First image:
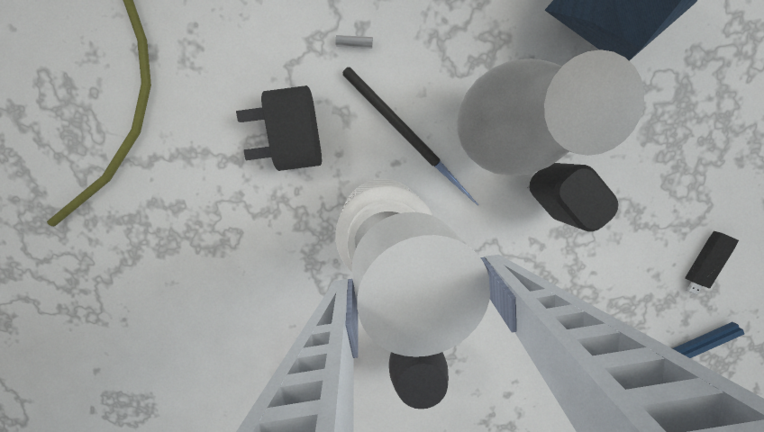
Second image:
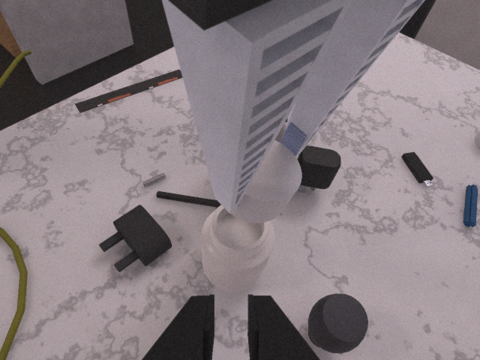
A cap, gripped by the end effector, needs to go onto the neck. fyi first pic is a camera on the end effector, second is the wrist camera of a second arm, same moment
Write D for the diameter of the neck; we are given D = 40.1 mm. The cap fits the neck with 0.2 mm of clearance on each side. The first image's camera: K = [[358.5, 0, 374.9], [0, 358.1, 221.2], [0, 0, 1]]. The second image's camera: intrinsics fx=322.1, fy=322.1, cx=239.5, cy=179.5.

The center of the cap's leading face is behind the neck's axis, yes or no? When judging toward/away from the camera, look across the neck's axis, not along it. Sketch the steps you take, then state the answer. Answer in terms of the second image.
The second image: leading end at (251, 190), neck at (240, 223)
The first image: leading end at (408, 266), neck at (388, 245)
Let g be the gap along the axis, d the offset away from the second image's camera, and s the offset to the right in the second image
s ≈ 3.2 mm
In the second image it looks 20.5 mm out along the axis: 0.47 g + 0.88 d - 0.01 s = 20.5
In the first image it looks 9.3 mm out along the axis: 0.27 g - 0.5 d + 0.82 s = 9.3
Solving: g = 34.2 mm, d = 5.1 mm
Final answer: yes

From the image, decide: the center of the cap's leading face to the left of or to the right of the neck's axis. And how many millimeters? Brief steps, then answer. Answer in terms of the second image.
Leading end at (251, 190), neck at (240, 223)
Gap along the axis ≈ 34.4 mm
Pushed straight on, it lands at (246, 218)
Its miss has a component of 4.6 px to the right
Scale that way ≈ 1.47 px/mm
Offset = 4.6 / 1.47 = 3.1 mm
Final answer: 3.1 mm right

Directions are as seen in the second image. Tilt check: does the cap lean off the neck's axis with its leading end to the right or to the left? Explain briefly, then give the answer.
Leading end at (251, 190)
20 mm back along its center line: (261, 171)
If it were straight, that would be at (256, 170)
The difference has a component of 5.6 px to the right
At about 1.82 px/mm, that's 5.6 / 1.82 = 3.1 mm
Its rear end leans asin(3.1 / 20) = 9° that way, so its leading end points to the left
Final answer: left
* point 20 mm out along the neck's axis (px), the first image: (390, 257)
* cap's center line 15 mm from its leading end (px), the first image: (417, 284)
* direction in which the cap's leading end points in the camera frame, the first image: [-0.13, -0.30, 0.94]
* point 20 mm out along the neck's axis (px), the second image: (243, 208)
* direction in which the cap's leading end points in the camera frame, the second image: [-0.23, 0.54, 0.81]
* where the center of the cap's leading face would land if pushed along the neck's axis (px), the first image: (400, 243)
